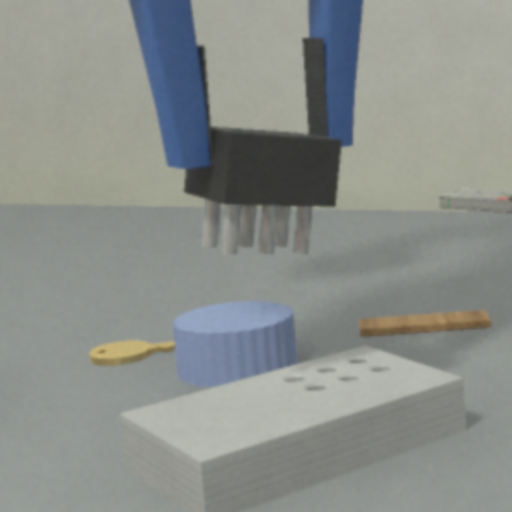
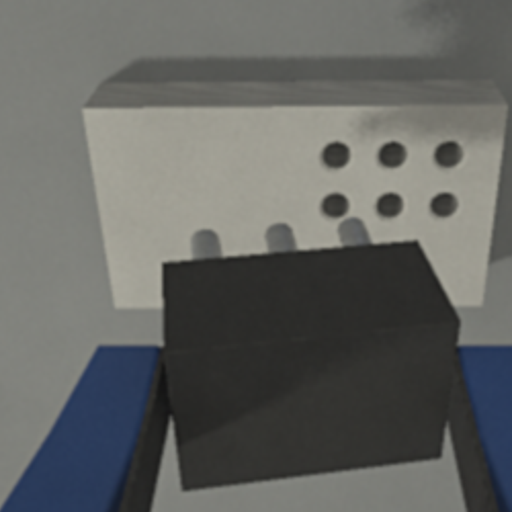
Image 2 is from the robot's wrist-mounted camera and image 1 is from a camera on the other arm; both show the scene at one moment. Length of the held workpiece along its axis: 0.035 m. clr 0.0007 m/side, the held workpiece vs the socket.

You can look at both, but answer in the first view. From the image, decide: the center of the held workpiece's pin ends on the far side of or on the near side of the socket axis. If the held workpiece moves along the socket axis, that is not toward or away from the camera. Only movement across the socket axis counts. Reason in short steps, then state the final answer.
The first view: leading end at [255, 249], socket at [338, 372]
The second view: leading end at [279, 265], socket at [391, 182]
Let g be the gap along the axis, d the offset away from the first view's camera, and s the offset to the right in the first view
s ≈ -22.0 mm
In the first view it looks 37.7 mm out along the axis: 0.95 g + 0.31 d + 0.01 s = 37.7
In the second view it looks 9.5 mm out along the axis: 0.44 g - 0.63 d + 0.64 s = 9.5
Solving: g = 42.5 mm, d = -7.8 mm
Final answer: Near side

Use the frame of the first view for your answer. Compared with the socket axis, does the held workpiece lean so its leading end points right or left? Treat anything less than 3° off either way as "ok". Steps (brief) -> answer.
Leading end at [255, 249]
30 mm back along its center line: [264, 148]
If it were straight, that would be at [247, 148]
The difference has a component of 17.2 px right
At about 3.46 px/mm, that's 17.2 / 3.46 = 5.0 mm
Its tail end leans asin(5.0 / 30) = 10° that way, so its leading end points left
Final answer: Left

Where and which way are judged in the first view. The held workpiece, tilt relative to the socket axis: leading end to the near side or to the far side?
Near side

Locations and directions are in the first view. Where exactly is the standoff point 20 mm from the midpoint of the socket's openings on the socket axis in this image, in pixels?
[333, 310]

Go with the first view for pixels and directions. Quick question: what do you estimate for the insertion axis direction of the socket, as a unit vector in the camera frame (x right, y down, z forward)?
[0.06, 0.99, 0.14]

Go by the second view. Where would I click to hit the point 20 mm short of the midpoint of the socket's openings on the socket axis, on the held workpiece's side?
[401, 226]

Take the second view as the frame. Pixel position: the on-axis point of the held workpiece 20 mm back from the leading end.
[298, 341]

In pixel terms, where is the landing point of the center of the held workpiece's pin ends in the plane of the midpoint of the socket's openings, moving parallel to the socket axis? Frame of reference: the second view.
[285, 162]

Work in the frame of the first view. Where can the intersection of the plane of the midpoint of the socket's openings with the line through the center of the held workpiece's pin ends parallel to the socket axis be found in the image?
[266, 387]
